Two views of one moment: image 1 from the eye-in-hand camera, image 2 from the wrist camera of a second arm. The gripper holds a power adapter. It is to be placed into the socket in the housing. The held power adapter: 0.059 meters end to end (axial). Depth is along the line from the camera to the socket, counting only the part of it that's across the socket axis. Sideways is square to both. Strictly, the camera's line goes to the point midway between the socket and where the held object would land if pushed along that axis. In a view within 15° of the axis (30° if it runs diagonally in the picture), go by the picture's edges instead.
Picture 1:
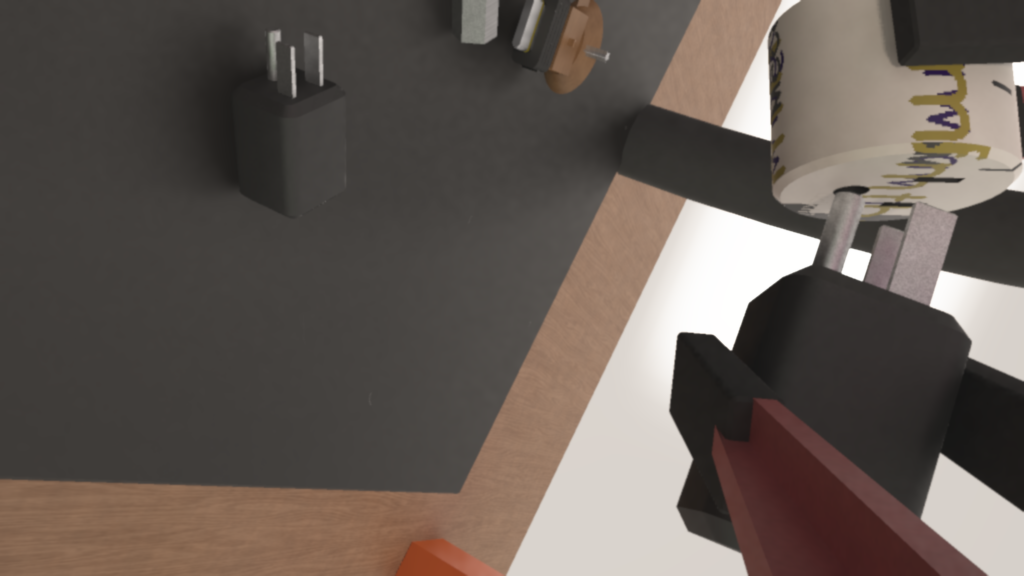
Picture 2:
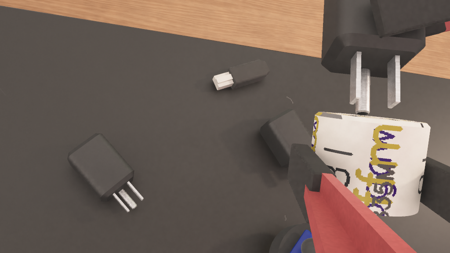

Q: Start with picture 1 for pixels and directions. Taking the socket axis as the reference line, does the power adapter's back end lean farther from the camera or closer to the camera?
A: Closer

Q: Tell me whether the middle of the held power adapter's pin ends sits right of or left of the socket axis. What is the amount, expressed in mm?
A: Left, 0.4 mm

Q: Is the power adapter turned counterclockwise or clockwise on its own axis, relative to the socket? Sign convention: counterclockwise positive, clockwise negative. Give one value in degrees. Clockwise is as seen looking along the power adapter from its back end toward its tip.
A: 0.0

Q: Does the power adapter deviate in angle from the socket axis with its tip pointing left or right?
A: Right

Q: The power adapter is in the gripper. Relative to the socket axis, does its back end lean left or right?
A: Left
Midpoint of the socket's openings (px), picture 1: [887, 192]
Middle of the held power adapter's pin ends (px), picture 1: [886, 209]
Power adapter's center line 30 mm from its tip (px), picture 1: [829, 382]
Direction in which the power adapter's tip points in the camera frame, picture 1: [0.37, -0.91, 0.20]
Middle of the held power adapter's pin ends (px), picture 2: [368, 108]
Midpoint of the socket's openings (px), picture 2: [368, 116]
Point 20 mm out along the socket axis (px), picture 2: [375, 57]
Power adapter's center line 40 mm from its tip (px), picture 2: [369, 6]
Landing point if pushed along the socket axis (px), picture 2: [367, 116]
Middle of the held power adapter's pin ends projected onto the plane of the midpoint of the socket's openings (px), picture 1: [885, 192]
